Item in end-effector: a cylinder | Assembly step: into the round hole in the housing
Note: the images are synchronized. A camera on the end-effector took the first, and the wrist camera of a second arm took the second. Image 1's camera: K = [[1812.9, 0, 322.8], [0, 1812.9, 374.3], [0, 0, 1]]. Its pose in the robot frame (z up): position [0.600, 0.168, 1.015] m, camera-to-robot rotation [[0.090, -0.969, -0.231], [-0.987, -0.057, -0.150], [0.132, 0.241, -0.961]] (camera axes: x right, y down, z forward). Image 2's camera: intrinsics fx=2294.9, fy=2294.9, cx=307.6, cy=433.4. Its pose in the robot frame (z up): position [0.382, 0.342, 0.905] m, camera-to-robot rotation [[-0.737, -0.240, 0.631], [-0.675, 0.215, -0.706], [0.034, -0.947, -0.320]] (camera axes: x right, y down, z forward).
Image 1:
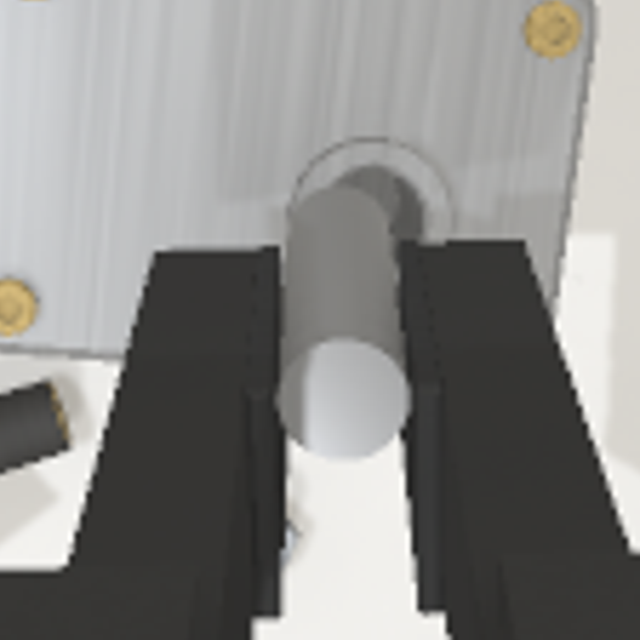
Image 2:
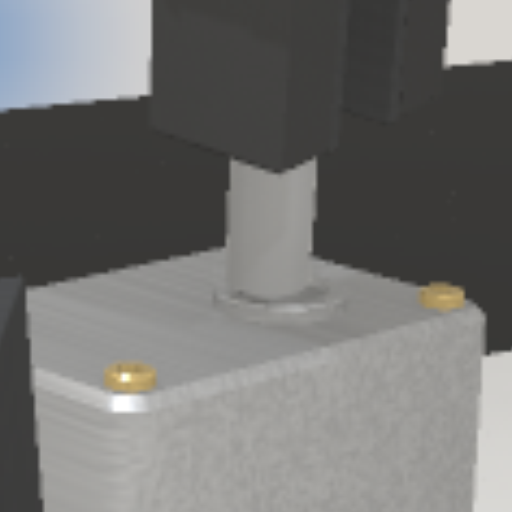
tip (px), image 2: (267, 277)
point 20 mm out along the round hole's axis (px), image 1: (406, 256)
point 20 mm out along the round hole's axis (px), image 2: (285, 132)
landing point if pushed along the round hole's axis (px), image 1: (335, 231)
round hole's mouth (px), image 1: (373, 222)
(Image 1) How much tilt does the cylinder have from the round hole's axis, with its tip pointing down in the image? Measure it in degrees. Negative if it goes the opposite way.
-8
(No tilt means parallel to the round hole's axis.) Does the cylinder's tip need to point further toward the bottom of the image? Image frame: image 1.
Yes
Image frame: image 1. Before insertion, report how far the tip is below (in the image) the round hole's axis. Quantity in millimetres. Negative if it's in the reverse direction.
0.8
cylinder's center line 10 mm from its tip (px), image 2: (271, 204)
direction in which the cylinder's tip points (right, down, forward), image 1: [0.00, -0.37, 0.93]
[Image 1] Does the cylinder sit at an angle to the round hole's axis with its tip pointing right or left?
right
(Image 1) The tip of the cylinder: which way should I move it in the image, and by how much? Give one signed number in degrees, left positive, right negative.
7°
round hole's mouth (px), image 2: (280, 288)
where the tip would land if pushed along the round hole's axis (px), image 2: (266, 295)
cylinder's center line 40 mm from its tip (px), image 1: (342, 379)
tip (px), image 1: (338, 234)
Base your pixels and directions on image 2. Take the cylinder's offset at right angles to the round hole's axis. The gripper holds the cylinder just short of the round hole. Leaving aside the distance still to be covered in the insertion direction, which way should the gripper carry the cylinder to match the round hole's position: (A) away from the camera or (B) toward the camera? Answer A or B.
A
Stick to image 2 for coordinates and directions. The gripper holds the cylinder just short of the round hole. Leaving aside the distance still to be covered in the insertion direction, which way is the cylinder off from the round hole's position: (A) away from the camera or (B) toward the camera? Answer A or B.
B
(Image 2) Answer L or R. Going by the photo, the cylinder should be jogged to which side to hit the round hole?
R
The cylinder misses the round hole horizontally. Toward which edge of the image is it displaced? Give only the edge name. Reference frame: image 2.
left
